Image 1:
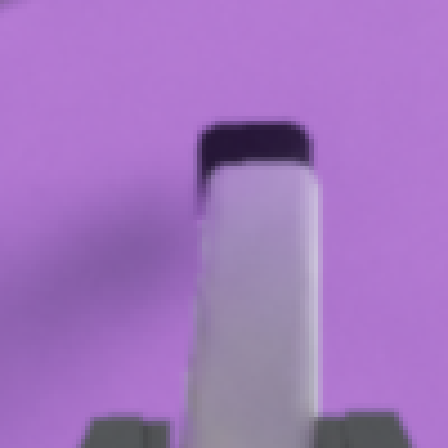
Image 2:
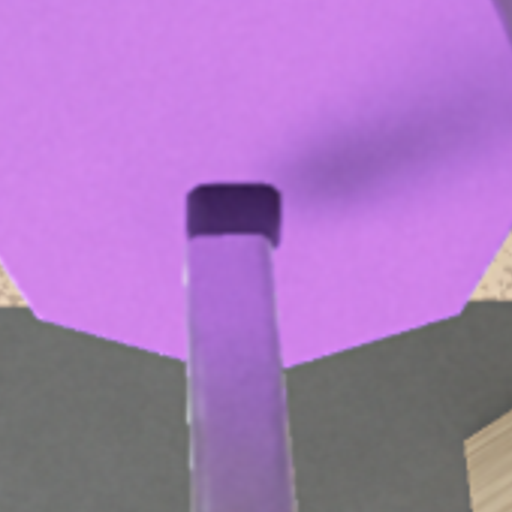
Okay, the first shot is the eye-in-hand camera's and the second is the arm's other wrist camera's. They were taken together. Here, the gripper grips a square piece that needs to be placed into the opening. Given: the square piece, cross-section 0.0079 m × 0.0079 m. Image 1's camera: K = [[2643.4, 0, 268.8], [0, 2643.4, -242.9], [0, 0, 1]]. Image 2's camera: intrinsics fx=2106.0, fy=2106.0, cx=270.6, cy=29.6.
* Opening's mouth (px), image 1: (254, 179)
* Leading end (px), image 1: (263, 213)
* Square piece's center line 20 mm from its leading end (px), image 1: (257, 324)
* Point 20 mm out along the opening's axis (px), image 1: (259, 253)
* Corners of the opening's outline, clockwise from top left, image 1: (194, 123), (311, 121), (312, 234), (196, 237)
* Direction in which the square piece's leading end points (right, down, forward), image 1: [0.02, -0.19, 0.98]
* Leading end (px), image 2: (228, 269)
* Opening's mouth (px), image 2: (234, 220)
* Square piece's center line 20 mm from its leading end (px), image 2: (237, 414)
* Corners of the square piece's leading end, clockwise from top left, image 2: (182, 234), (271, 231), (272, 302), (185, 306)
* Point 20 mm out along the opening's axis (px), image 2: (233, 373)
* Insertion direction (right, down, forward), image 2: [-0.01, -0.58, 0.81]
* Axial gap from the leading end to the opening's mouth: 7.5 mm
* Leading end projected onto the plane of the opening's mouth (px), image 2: (228, 215)
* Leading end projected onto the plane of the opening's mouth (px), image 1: (261, 187)
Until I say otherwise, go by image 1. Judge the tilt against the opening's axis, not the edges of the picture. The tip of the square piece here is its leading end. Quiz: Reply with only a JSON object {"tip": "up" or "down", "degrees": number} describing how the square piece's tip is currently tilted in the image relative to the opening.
{"tip": "up", "degrees": 5.8}
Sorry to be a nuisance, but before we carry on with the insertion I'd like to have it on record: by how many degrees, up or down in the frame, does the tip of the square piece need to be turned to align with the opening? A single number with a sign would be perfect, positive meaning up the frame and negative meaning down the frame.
-5.8°
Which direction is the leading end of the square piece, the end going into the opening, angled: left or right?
right
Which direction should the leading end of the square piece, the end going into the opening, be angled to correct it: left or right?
left
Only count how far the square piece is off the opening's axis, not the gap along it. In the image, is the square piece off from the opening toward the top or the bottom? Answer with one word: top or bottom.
bottom
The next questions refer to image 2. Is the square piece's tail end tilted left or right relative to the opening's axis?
Right
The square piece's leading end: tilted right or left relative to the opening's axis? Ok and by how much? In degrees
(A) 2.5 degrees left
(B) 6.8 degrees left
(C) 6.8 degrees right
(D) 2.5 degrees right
A
